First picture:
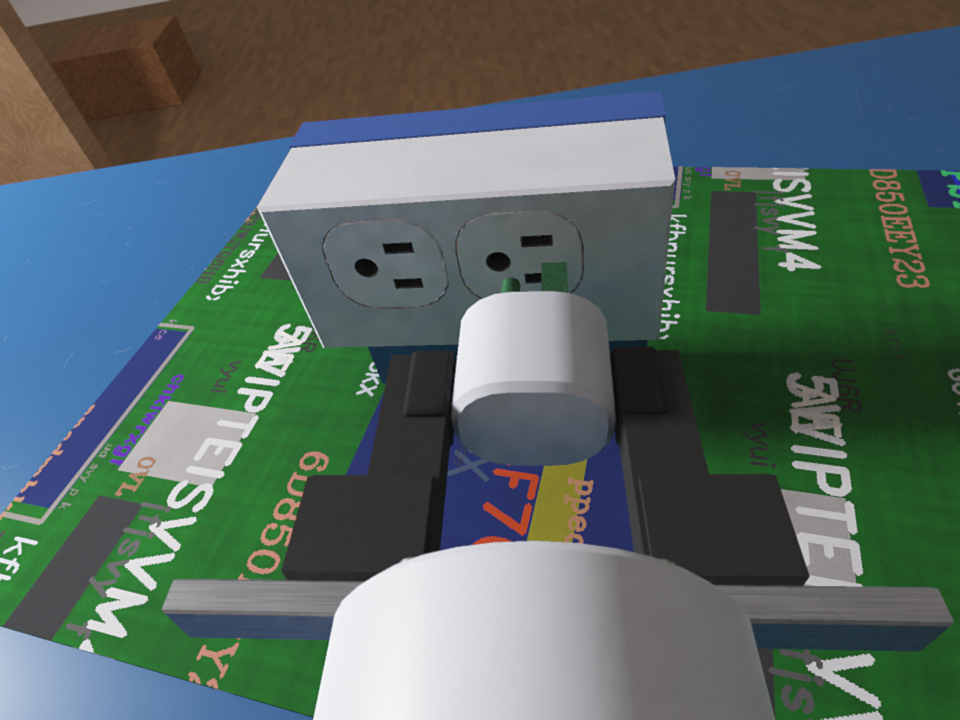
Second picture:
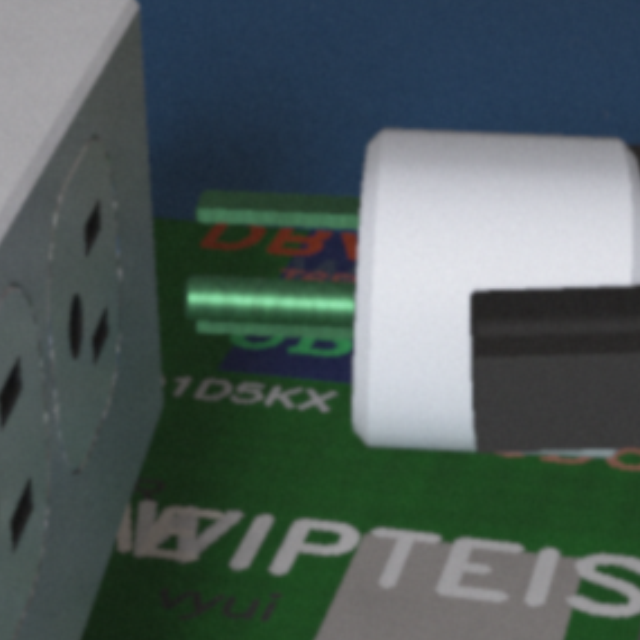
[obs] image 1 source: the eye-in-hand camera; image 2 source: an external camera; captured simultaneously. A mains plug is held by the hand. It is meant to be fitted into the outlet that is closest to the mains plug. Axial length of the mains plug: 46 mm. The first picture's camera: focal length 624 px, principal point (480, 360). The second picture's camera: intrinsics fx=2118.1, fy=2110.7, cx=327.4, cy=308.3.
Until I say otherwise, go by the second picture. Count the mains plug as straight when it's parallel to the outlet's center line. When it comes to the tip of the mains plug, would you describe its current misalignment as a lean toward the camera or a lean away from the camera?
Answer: Toward

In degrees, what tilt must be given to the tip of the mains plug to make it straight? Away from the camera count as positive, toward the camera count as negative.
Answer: +3°

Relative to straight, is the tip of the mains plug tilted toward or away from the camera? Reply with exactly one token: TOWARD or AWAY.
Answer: TOWARD

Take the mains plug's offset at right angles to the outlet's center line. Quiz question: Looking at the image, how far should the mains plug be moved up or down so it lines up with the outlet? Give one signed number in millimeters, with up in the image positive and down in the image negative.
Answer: -2.9 mm

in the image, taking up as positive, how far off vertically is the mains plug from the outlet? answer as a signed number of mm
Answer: +2.9 mm

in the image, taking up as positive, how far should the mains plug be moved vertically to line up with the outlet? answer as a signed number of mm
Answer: -2.9 mm

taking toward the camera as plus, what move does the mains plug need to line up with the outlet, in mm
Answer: +3.5 mm

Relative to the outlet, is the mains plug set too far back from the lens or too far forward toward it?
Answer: Too far back from the lens, 3.5 mm.

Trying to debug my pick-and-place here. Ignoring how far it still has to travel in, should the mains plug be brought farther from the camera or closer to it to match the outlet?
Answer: Closer
